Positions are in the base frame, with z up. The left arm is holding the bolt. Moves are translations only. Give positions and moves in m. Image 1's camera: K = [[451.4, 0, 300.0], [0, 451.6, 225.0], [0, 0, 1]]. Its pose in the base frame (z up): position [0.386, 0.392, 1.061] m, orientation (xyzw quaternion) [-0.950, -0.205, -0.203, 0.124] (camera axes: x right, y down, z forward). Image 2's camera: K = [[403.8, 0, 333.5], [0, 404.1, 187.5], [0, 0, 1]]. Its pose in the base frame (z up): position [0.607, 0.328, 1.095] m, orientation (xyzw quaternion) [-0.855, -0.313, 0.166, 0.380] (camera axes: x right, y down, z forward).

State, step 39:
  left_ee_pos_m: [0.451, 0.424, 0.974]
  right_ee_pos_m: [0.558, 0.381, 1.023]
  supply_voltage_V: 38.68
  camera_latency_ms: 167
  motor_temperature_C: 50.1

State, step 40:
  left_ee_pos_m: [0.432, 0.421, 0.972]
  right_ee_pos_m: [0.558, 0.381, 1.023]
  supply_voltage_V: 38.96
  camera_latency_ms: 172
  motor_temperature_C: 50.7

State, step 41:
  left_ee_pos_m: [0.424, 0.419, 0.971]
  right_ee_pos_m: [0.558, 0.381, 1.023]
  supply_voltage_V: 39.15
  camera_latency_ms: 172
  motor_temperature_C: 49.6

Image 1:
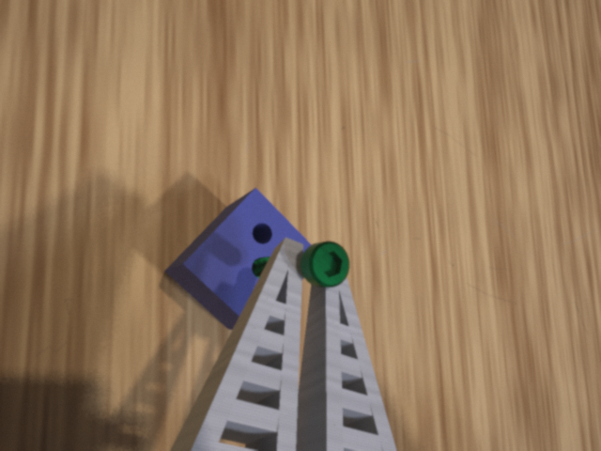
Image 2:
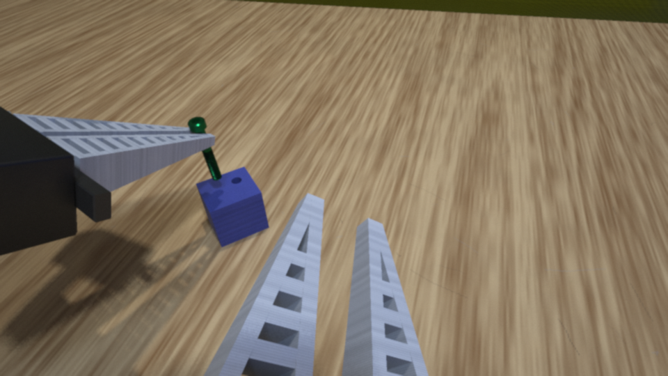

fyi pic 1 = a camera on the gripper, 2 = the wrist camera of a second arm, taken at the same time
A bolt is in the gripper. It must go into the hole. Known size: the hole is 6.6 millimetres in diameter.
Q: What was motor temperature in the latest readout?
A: 49.6 C
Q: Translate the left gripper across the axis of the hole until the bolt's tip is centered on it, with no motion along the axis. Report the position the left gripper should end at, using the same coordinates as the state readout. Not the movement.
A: [0.424, 0.431, 0.971]
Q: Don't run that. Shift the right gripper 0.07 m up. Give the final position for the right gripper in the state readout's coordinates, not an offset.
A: [0.558, 0.381, 1.093]
